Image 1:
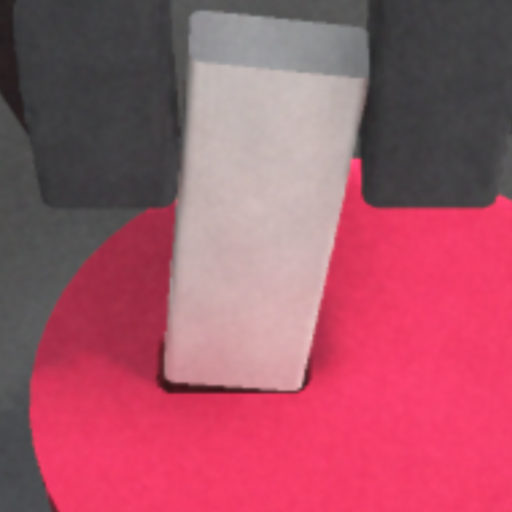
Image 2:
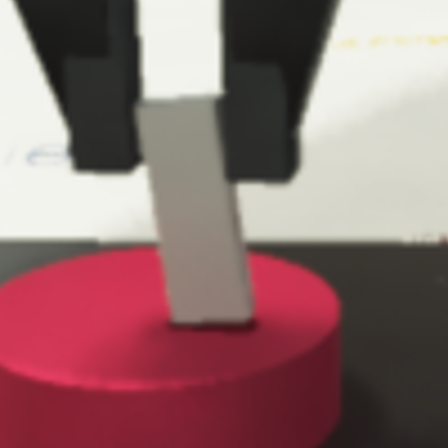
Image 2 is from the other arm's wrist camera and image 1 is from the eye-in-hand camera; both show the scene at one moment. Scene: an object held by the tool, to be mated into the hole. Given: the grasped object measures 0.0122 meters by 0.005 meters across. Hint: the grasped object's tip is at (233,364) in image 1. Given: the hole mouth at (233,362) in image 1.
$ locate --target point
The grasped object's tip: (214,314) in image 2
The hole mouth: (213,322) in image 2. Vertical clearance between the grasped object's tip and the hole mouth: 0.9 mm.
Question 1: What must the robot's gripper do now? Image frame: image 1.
Tilt the object's upper end 6.8° left, pivoting on its tip. Move the object 1 mm away from the camera. Then guide it straight in.
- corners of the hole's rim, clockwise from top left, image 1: (158,334), (308,334), (309,391), (155,391)
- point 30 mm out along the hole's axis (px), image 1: (222,81)
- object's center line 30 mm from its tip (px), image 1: (275,81)
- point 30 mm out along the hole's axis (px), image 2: (204,126)
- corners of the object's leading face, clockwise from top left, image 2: (179,310), (257,306), (249,319), (170,322)
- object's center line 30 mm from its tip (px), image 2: (181,119)
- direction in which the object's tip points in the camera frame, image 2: [0.14, 0.93, 0.35]
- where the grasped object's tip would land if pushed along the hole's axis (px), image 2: (214,320)
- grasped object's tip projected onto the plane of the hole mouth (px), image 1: (233,370)
